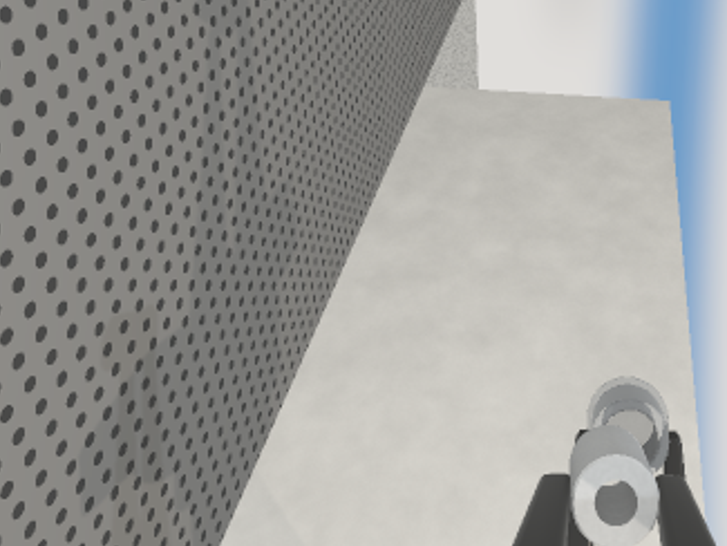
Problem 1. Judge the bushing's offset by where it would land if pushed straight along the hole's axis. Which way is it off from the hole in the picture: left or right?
Left
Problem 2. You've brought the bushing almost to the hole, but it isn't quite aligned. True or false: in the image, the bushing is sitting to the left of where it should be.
True
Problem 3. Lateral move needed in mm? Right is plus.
5.7 mm
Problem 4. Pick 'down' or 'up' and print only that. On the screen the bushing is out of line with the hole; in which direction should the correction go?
down
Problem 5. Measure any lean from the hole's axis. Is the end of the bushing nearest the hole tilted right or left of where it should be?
left
